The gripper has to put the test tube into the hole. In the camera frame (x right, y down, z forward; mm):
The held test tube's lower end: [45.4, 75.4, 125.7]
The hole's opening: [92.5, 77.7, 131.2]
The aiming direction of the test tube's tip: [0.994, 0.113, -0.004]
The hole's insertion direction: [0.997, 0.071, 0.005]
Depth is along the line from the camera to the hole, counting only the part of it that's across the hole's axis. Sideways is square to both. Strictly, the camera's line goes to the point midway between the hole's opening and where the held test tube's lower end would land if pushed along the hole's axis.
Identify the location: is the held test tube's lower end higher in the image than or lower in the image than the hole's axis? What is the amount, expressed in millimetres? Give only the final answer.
Lower, 3.5 mm
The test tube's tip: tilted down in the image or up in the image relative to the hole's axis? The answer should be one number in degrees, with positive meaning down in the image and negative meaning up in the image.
2
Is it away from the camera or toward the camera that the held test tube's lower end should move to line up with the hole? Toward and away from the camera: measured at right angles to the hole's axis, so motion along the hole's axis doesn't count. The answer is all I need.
Away
